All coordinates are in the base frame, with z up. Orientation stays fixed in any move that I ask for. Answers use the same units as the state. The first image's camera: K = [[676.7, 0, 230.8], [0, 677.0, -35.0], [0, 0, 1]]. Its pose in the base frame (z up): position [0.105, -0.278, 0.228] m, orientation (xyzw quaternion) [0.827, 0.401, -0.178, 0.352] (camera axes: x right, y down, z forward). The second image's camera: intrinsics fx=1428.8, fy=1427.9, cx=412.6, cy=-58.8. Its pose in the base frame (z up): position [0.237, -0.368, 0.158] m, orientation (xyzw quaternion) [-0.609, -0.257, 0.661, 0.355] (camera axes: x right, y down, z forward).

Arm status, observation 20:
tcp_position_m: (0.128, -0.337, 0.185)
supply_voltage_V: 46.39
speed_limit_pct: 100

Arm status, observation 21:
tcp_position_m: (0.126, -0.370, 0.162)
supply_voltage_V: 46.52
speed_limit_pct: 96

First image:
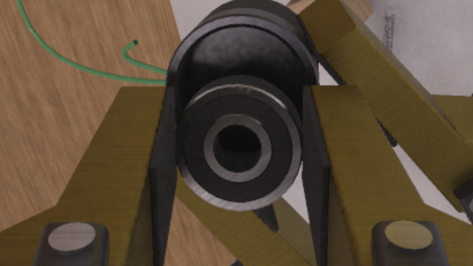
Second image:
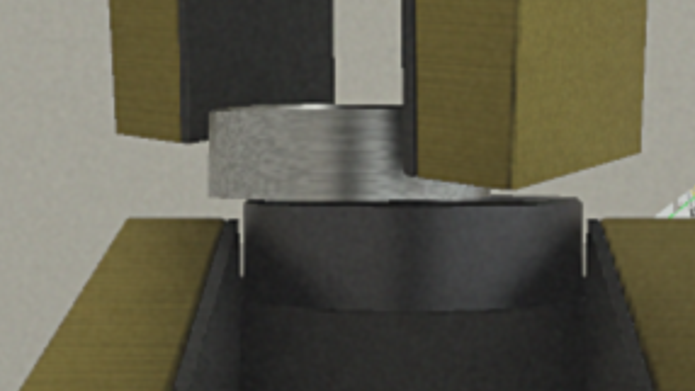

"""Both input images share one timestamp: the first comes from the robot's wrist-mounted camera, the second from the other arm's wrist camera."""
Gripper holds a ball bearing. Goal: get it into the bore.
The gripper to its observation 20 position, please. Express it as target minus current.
(0.002, 0.033, 0.023)
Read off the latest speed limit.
96%
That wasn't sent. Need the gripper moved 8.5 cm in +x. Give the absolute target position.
(0.211, -0.370, 0.162)
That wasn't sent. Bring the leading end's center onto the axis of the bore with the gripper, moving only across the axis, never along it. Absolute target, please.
(0.120, -0.366, 0.159)
